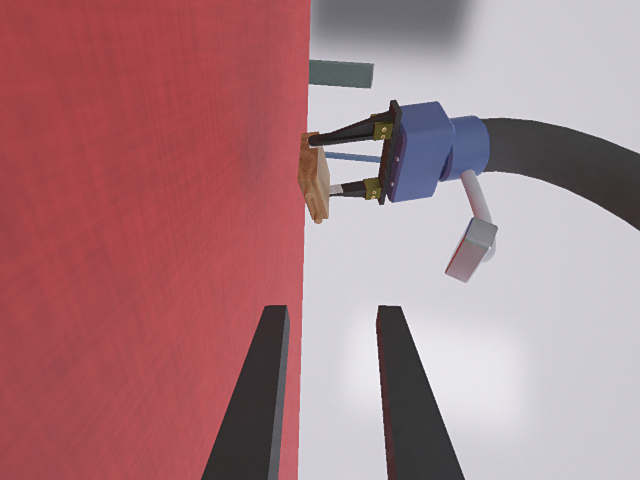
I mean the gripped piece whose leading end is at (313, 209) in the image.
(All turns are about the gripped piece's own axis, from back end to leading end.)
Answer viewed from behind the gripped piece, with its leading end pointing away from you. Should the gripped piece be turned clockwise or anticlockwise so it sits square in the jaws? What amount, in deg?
9 degrees anticlockwise

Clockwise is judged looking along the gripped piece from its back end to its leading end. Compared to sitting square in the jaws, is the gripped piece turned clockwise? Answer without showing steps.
Yes
